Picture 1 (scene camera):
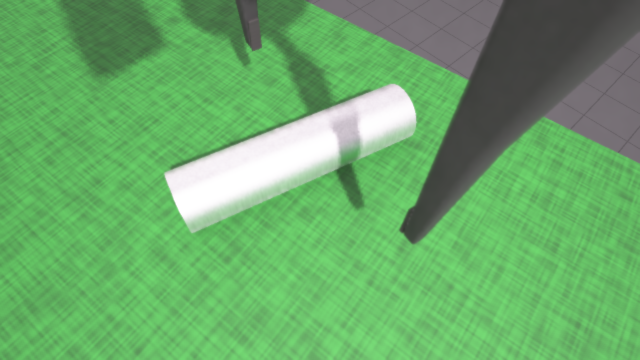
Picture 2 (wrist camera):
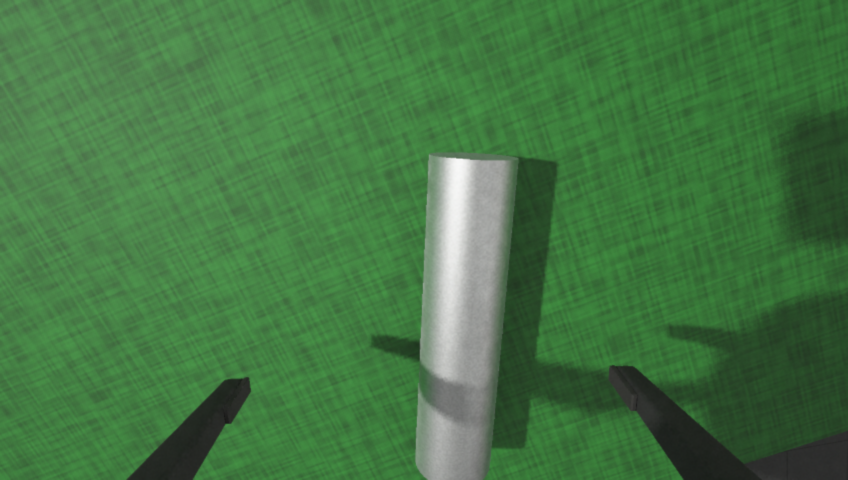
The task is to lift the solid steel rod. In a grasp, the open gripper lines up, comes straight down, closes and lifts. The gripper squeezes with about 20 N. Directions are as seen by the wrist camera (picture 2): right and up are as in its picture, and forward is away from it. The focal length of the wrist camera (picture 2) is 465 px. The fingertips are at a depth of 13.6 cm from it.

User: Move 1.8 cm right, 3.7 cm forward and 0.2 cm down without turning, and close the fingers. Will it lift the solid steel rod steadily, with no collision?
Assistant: Yes
